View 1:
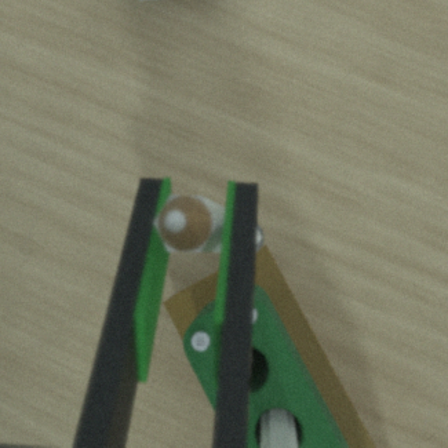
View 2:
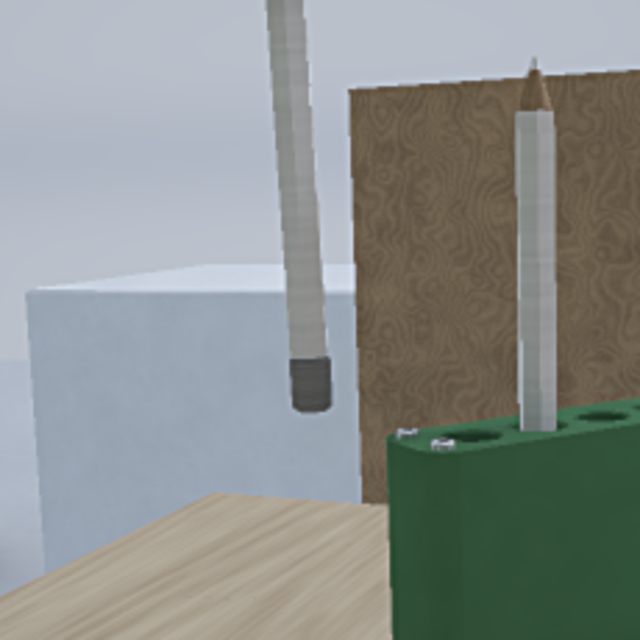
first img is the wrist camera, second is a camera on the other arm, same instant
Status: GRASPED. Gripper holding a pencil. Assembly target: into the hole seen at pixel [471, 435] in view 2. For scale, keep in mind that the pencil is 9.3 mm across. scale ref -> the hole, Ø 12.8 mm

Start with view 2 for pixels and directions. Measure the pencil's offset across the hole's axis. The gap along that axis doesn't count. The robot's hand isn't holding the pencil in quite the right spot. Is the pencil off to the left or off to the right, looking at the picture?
It's off to the left.

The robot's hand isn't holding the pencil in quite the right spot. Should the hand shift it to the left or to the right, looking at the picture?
It should shift it to the right.

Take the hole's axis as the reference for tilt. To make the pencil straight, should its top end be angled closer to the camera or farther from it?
It should be angled farther from the camera.

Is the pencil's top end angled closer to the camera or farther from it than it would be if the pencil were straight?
It's angled closer to the camera.
